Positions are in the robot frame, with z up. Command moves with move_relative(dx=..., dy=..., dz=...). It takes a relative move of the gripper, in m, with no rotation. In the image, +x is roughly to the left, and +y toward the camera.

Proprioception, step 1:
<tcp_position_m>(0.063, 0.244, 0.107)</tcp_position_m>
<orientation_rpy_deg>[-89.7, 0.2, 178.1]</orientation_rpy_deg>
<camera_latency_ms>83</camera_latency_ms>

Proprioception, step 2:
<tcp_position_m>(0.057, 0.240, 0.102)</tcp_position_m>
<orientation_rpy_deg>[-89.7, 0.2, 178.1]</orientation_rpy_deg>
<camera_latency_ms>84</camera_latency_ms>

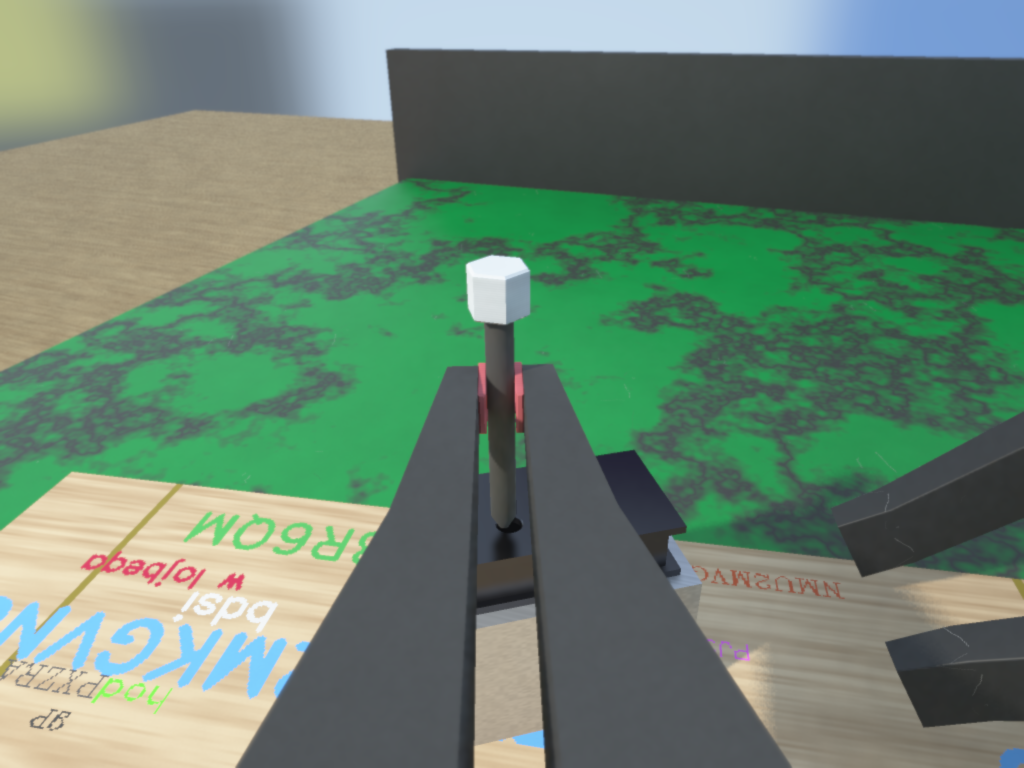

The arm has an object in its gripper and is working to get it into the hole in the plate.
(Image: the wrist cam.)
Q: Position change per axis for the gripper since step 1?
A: (-0.006, -0.004, -0.005)
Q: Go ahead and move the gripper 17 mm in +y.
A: move_relative(dx=0.000, dy=0.017, dz=0.000)
